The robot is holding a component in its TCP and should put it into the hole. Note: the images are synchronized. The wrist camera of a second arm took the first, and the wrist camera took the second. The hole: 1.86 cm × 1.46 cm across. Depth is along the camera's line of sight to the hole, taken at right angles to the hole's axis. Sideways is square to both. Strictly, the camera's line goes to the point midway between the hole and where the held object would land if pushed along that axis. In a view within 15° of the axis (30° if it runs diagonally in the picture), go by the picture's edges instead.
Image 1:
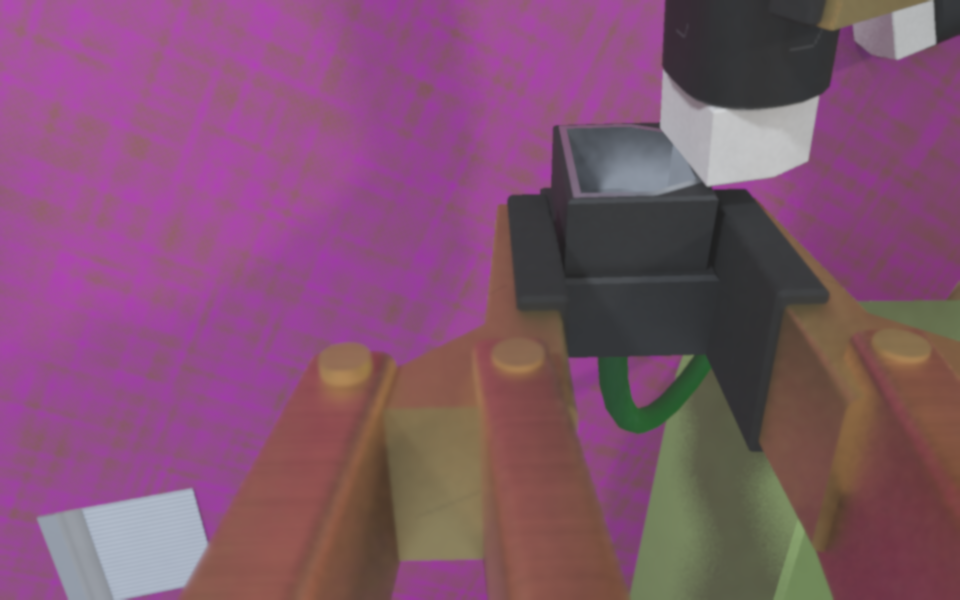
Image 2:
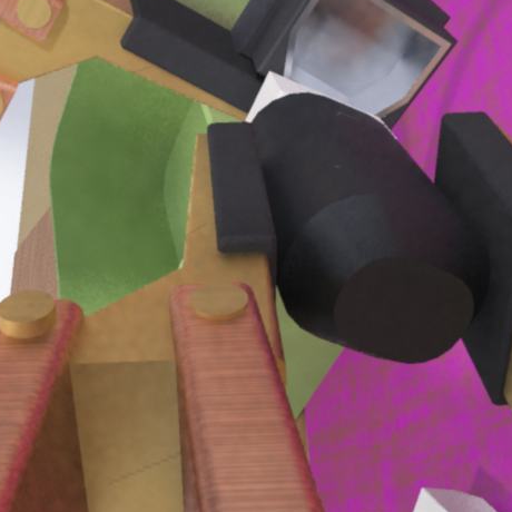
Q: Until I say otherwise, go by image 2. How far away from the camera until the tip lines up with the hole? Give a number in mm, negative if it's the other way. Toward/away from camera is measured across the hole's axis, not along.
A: -7
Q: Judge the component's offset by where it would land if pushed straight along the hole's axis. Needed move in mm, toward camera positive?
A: 7 mm
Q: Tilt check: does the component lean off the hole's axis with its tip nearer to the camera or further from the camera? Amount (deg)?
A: 1 deg further
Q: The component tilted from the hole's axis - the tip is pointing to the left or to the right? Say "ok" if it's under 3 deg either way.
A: Left
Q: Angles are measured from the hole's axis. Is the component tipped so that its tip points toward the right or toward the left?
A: Its tip points toward the left.
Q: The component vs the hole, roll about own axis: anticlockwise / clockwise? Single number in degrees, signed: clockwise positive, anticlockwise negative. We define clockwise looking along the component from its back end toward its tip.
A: -7
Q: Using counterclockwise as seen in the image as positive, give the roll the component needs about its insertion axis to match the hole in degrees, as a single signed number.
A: -7
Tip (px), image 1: (733, 149)
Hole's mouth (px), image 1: (628, 157)
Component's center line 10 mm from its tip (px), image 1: (741, 73)
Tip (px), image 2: (302, 136)
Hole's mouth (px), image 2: (357, 57)
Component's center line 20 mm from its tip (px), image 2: (333, 190)
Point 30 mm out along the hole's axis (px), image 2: (410, 138)
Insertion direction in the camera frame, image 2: [-0.02, -0.49, 0.87]
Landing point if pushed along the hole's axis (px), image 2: (302, 134)
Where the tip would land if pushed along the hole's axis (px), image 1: (732, 154)
